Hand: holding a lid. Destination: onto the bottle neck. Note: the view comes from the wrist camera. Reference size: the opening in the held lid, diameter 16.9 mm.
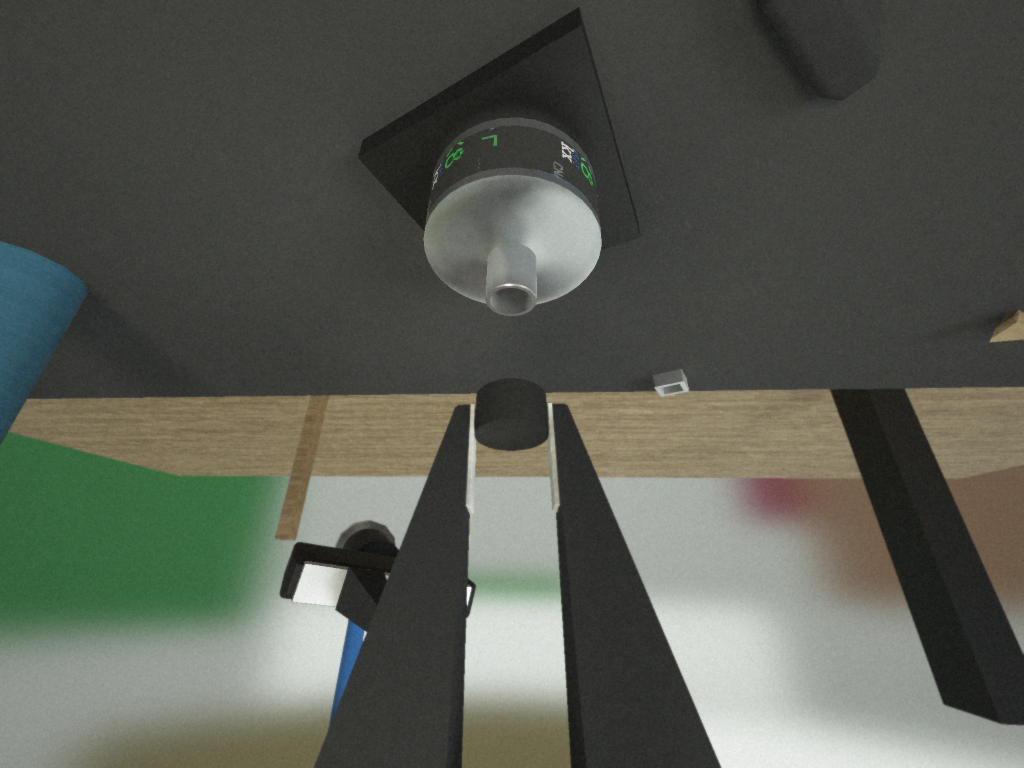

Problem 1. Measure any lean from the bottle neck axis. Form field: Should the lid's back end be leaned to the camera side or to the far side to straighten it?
The back end should be leaned 7° to the far side.
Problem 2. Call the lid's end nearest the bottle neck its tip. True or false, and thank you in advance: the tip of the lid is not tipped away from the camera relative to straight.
False
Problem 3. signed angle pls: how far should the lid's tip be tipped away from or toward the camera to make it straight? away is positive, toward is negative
-7°
